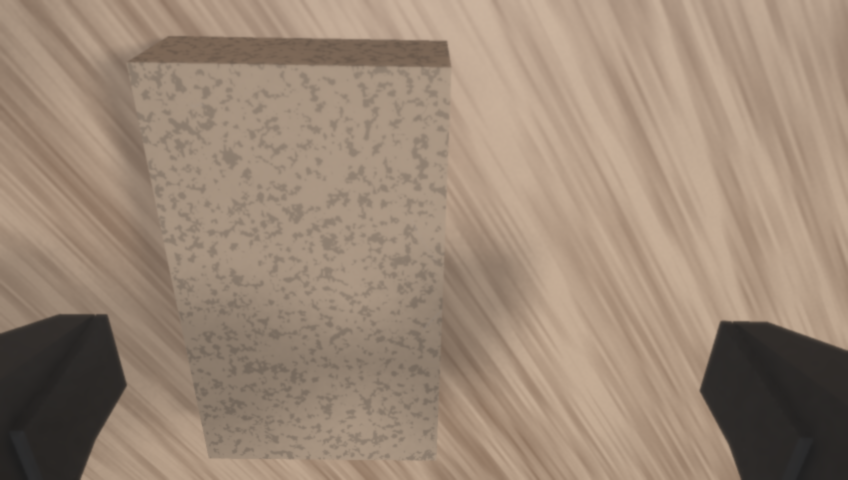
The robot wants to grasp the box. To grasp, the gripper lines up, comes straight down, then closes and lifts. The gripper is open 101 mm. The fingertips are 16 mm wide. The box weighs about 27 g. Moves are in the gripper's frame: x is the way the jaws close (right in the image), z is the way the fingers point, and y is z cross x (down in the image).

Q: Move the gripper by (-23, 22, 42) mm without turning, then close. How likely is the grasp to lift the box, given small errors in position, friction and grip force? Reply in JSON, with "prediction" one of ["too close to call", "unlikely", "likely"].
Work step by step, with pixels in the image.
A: Open fingertips: (112, 311) and (526, 316)
Their height above the table: 2 mm
Way in: clear.
The fingers overlap it by 19 mm from their tips.
Width at the pads: 54 mm
Once gripped, the pads press on it head-on.
Weight: about 27 g
Center of mass: (316, 270), 18 mm horizontally from the middle of where it's gripped
The pads can hold that.
Answer: {"prediction": "likely"}

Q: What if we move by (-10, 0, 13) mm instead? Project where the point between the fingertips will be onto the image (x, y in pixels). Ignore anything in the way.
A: (363, 307)

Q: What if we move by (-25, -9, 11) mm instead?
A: (279, 272)

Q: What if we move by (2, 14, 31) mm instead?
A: (425, 312)

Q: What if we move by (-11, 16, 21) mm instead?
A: (361, 347)

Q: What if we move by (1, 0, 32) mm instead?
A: (421, 257)

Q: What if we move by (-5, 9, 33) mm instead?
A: (394, 290)

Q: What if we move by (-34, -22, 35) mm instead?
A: (250, 152)
